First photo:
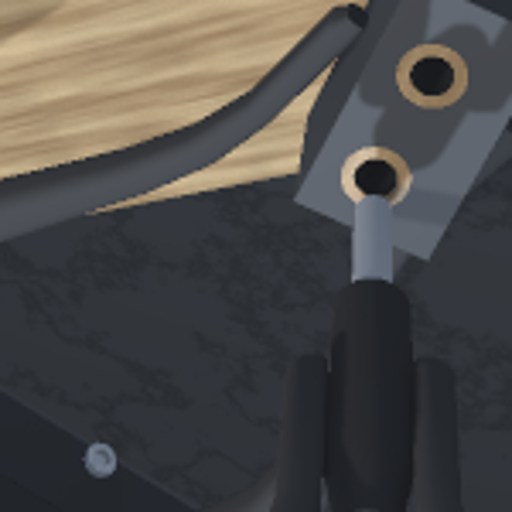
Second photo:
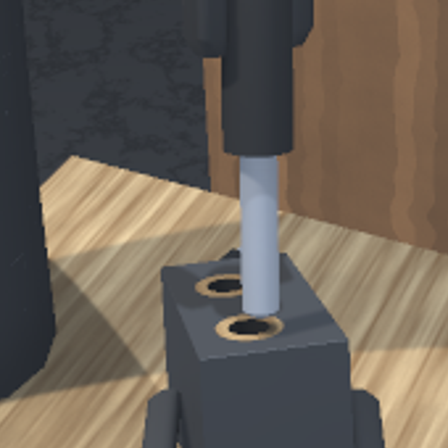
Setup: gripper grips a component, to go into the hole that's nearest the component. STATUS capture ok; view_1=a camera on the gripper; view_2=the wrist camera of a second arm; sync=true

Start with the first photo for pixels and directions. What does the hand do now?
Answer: Swing the component's rear end 2 degrees to the left, pivoting on its leading end. Shift the component 2.4 mm toward the viewer. Then push it straight in.
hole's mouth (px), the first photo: [375, 177]
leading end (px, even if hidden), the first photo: [374, 208]
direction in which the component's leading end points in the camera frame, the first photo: [0.03, -0.33, 0.94]
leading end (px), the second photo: [260, 313]
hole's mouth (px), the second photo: [249, 327]
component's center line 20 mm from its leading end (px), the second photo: [258, 130]
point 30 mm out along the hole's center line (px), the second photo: [235, 55]
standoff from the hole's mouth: 2.2 mm
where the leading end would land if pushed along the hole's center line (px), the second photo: [261, 333]
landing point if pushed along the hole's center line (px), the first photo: [375, 197]
